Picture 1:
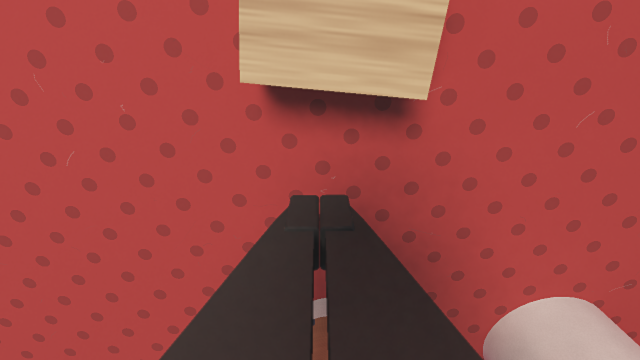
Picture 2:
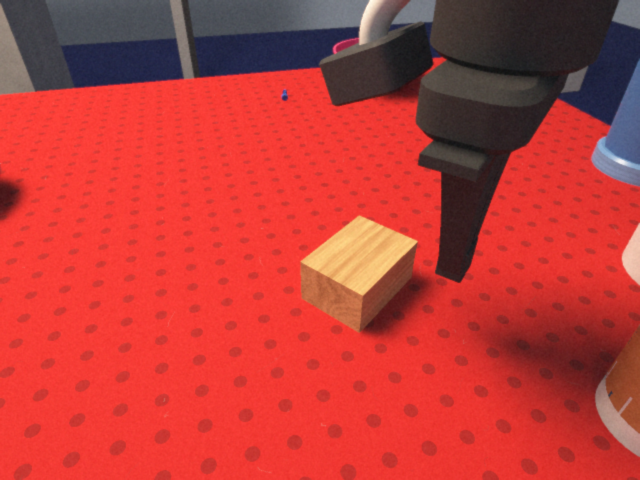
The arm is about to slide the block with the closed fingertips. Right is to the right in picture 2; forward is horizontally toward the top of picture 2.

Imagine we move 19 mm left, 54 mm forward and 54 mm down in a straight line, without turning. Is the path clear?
No.
